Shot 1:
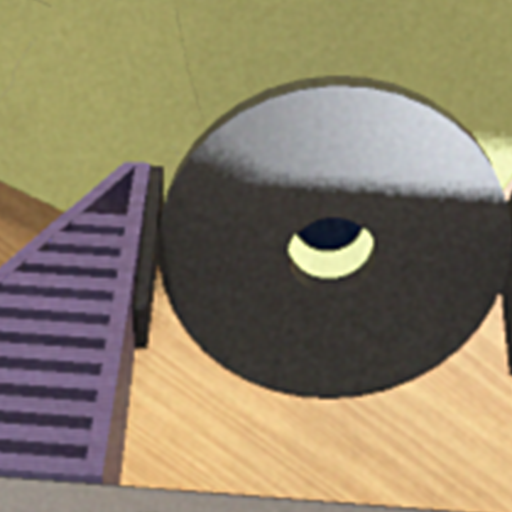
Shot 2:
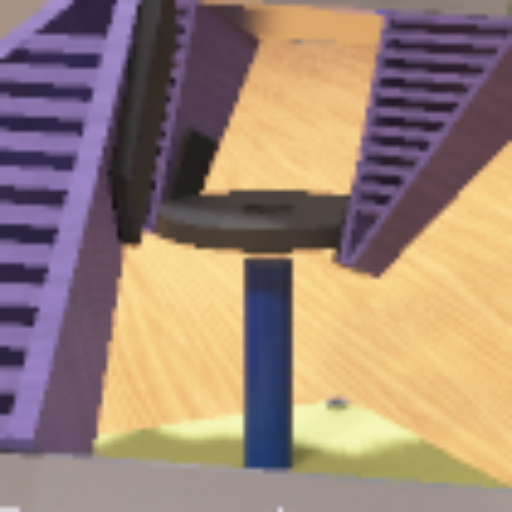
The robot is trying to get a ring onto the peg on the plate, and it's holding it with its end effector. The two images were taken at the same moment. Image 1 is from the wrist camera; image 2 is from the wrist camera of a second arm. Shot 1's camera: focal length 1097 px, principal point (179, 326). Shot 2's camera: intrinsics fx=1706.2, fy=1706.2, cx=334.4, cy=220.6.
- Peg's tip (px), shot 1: (328, 219)
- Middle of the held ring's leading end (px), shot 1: (330, 240)
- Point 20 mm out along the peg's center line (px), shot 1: (337, 299)
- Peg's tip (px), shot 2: (268, 260)
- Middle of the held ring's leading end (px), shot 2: (268, 230)
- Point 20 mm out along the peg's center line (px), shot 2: (268, 152)
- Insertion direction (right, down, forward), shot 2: [-0.01, 0.98, 0.19]
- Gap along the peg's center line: 5.5 mm
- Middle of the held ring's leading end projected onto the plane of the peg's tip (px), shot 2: (268, 260)
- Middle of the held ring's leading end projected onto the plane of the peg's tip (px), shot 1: (328, 220)
